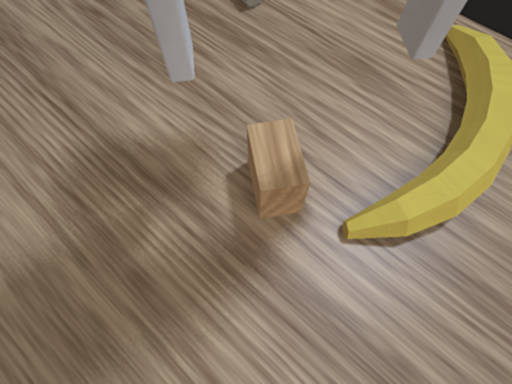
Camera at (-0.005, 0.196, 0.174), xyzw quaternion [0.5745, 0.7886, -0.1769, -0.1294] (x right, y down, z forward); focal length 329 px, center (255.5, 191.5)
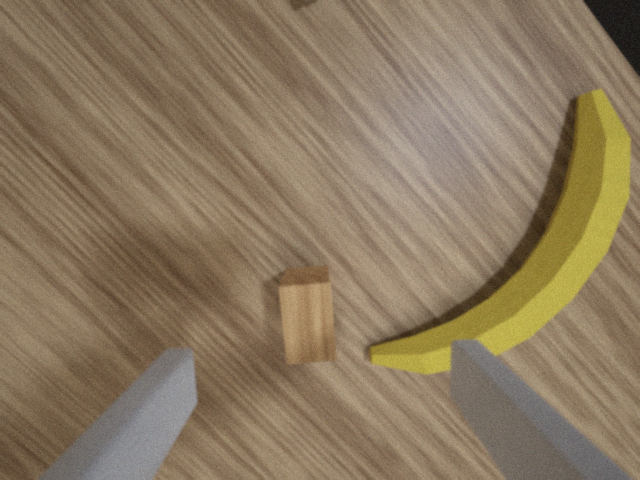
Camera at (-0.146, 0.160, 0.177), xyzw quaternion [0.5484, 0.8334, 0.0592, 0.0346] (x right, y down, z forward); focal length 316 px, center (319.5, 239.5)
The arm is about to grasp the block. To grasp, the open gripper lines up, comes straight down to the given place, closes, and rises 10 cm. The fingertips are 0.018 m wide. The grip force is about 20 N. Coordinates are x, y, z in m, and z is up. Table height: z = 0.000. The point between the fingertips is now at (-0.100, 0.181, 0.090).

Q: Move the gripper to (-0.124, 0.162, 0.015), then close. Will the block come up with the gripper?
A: No

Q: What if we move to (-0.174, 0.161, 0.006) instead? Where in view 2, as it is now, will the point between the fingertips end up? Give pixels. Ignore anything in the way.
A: (340, 148)

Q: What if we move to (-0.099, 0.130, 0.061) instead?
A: (195, 281)

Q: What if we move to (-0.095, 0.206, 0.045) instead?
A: (367, 347)

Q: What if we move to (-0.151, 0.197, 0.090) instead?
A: (448, 235)

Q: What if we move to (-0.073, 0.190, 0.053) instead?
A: (314, 386)

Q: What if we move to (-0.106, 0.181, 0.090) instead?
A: (330, 355)

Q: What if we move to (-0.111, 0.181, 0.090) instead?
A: (337, 340)

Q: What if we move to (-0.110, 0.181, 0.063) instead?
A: (332, 309)
